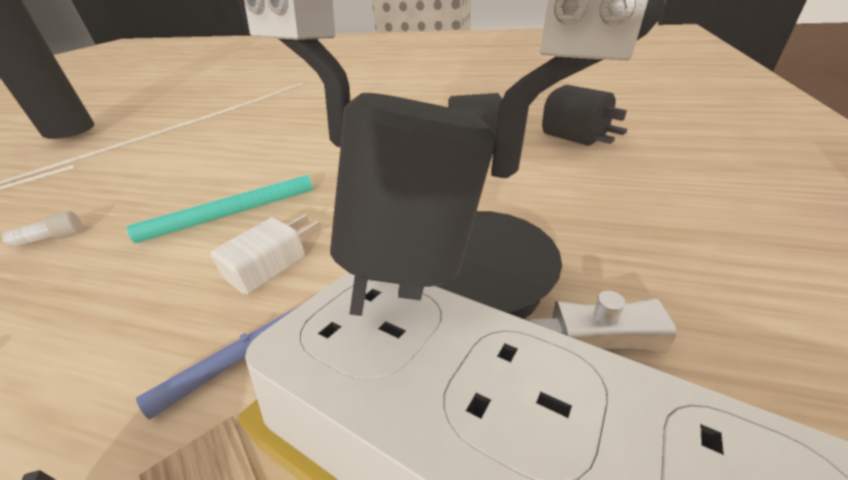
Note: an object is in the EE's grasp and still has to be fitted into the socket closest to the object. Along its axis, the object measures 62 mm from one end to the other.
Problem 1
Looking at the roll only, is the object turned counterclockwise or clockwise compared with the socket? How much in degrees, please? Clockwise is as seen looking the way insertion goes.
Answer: 34° counterclockwise

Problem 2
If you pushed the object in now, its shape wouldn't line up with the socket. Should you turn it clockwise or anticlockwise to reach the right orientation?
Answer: Turn it clockwise.

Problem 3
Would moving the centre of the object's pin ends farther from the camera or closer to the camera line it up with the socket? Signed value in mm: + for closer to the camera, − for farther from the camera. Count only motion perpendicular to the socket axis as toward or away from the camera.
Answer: 5.5

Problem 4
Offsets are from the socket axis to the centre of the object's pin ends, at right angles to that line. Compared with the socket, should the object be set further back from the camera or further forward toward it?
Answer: Further forward

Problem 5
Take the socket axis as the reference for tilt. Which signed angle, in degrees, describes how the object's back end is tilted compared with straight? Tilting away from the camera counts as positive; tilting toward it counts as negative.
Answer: +2°

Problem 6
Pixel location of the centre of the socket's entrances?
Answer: (373, 321)

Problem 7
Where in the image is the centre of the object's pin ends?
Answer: (387, 293)

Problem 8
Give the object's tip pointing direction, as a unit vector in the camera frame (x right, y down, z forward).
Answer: [-0.20, 0.88, 0.43]

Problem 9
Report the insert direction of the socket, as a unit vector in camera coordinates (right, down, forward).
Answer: [-0.02, 0.87, 0.49]

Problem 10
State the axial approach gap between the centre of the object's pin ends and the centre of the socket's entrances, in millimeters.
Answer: 7.0

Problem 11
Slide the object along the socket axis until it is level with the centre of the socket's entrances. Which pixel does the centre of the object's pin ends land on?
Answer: (388, 309)

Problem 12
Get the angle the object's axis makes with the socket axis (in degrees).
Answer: 10
